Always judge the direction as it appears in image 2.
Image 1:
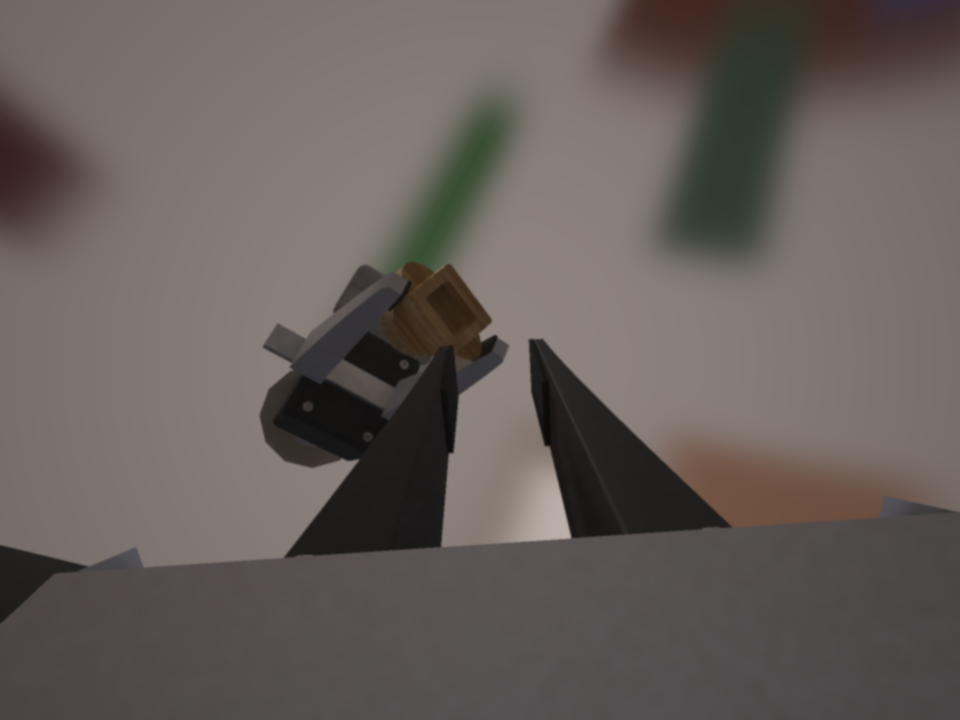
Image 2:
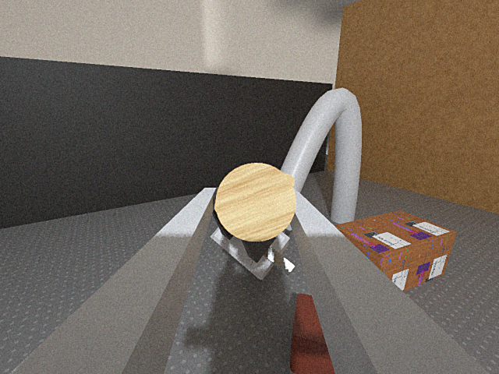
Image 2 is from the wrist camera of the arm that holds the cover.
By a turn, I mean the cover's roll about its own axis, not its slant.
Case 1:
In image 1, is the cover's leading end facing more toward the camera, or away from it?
toward
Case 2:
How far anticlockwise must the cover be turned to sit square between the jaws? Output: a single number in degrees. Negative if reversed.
-21
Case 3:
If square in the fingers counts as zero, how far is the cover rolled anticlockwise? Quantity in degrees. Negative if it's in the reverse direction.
21
